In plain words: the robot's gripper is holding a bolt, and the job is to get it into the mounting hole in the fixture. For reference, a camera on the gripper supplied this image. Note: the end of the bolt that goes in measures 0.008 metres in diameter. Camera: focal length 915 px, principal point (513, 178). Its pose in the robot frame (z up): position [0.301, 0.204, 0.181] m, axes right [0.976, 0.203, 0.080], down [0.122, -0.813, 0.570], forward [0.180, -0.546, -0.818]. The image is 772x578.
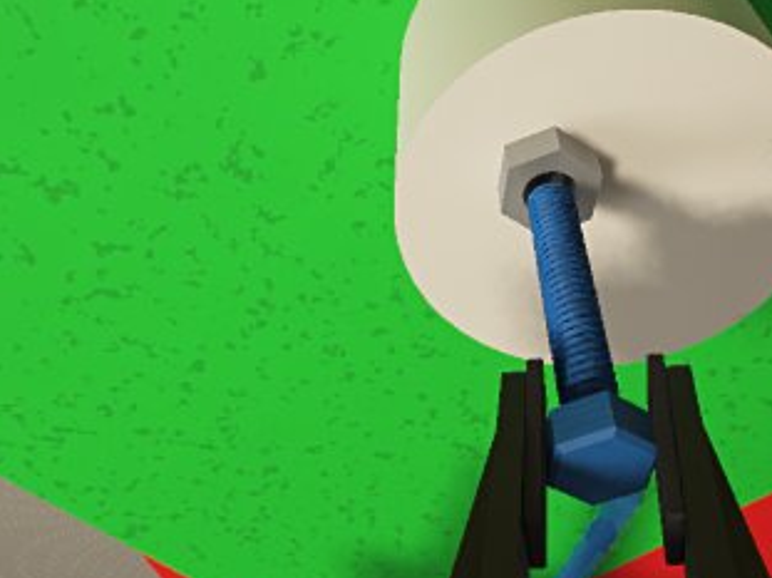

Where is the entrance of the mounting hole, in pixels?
(551, 194)

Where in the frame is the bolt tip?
(550, 201)

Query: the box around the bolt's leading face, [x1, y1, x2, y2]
[527, 181, 573, 219]

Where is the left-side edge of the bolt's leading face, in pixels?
(527, 205)

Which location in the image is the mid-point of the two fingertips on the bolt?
(595, 379)

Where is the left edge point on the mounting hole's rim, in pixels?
(523, 199)

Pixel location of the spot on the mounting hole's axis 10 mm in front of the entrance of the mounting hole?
(558, 231)

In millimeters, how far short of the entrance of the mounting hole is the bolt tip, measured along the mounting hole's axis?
2.6 mm

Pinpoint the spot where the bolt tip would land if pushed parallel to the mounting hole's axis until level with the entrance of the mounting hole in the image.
(549, 191)

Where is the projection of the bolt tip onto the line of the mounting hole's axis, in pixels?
(552, 203)

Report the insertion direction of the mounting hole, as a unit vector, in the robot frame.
[0.00, 0.00, -1.00]

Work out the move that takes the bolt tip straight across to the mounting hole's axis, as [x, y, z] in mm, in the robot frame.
[0.5, -0.5, 0.0]

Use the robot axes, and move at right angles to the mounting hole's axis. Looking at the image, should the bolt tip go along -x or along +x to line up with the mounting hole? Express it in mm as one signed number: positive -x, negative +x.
-0.5

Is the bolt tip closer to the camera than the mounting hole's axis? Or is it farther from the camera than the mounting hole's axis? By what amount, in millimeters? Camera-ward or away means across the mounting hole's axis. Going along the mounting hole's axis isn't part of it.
Closer, 0.6 mm

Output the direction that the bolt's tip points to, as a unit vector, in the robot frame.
[0.00, 0.00, -1.00]
